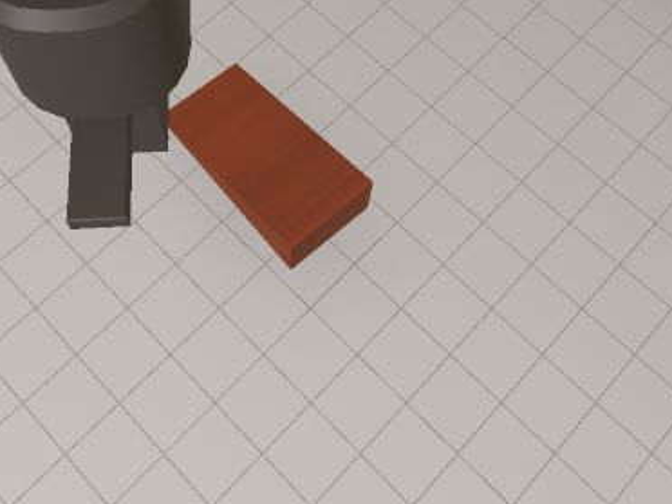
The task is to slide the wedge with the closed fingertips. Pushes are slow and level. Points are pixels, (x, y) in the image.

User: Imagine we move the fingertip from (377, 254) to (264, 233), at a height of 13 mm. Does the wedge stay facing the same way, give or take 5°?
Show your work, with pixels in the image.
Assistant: In the image, it goes mostly left.
The center of mass is at (279, 173). Projected to the push's height, it's at (279, 168).
The push's line passes below the center of mass.
Pushing left, below the center of mass, turns it clockwise.
Answer: No
